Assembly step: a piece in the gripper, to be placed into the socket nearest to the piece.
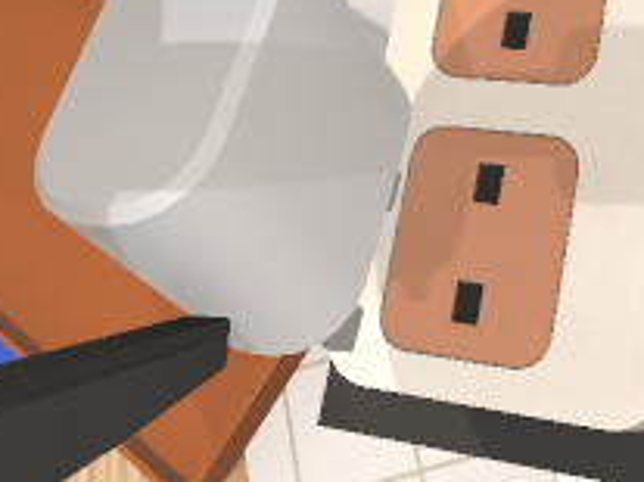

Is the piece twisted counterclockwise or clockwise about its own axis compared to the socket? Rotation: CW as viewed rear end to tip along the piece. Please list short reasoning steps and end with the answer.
Across its tip, its midline runs from (341, 352) to (391, 176)
Matched to the socket, that would run from (334, 351) to (397, 176)
So it's rolled about 5° counterclockwise
Answer: Counterclockwise

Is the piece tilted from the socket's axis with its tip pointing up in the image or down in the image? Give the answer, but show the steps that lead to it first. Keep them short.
Tip at (367, 260)
50 mm back along its center line: (191, 69)
If it were straight, that would be at (146, 195)
The difference has a component of 134.9 px up in the image
At about 9.31 px/mm, that's 134.9 / 9.31 = 14.5 mm
Its rear end leans asin(14.5 / 50) = 17° that way, so its tip points down in the image
Answer: Down

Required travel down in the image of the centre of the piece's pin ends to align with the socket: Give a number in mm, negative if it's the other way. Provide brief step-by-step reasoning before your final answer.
Tip at (367, 260), socket at (478, 242)
Gap along the axis ≈ 41.3 mm
Pushed straight in, it lands at (475, 292)
Its miss has a component of 47.8 px down in the image
Scale that way ≈ 5.59 px/mm
Offset = 47.8 / 5.59 = 8.6 mm
Answer: -8.6

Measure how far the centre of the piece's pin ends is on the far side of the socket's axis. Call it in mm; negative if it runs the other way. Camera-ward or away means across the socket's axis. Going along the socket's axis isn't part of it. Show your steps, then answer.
Tip at (367, 260), socket at (478, 242)
Gap along the axis ≈ 41.3 mm
Pushed straight in, it lands at (475, 292)
Its miss has a component of 13.8 px towards the camera
Scale that way ≈ 5.06 px/mm
Offset = 13.8 / 5.06 = 2.7 mm
Answer: -2.7
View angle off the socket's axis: 24 deg
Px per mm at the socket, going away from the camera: 5.0
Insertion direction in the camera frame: [0.30, 0.26, 0.92]
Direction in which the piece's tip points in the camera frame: [0.24, 0.53, 0.81]
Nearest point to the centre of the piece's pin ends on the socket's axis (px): (372, 200)
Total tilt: 17 deg
